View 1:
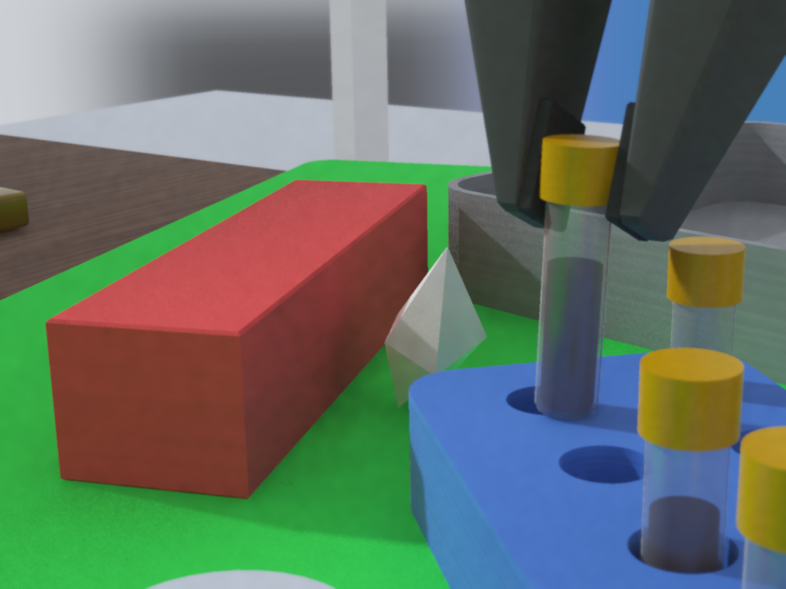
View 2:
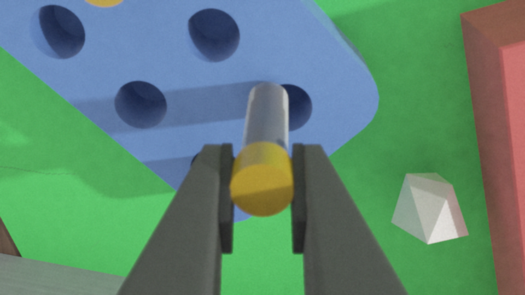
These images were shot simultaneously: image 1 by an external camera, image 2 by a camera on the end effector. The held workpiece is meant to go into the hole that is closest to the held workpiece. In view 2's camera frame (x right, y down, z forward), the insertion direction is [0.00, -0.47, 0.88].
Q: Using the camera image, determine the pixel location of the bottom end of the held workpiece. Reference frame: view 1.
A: [566, 408]

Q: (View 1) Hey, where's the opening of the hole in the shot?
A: [547, 400]

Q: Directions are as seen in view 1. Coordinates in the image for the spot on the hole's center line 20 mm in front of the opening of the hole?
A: [549, 280]

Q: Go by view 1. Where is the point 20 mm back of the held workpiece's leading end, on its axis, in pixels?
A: [573, 286]

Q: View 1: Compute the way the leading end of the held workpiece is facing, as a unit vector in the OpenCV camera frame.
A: [-0.02, 0.96, 0.28]

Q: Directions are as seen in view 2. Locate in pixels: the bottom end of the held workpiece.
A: [268, 98]

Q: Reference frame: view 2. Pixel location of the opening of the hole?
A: [286, 108]

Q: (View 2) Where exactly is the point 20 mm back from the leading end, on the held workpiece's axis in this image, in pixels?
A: [265, 135]

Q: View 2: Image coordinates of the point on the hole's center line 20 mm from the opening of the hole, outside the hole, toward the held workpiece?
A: [289, 144]

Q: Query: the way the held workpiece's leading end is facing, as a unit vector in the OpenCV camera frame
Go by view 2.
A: [0.04, -0.49, 0.87]

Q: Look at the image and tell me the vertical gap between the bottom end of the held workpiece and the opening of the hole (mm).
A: 0.3 mm

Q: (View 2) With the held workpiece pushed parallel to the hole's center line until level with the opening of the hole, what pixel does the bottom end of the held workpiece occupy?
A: [268, 97]

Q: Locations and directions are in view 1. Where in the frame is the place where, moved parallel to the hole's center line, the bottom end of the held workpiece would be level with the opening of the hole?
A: [565, 410]

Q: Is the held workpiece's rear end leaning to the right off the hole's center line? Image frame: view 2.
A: No

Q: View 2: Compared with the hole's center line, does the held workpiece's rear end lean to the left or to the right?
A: Left

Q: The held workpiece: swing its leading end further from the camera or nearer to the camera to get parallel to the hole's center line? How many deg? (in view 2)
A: Further, 1°

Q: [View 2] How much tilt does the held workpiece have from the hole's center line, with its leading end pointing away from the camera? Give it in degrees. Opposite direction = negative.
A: -1

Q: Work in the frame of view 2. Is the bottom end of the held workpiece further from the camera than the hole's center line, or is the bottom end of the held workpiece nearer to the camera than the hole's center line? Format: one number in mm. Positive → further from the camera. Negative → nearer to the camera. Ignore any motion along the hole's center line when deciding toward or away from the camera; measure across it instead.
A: -3.2

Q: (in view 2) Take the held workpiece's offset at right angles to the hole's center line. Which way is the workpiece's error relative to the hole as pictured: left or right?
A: Left
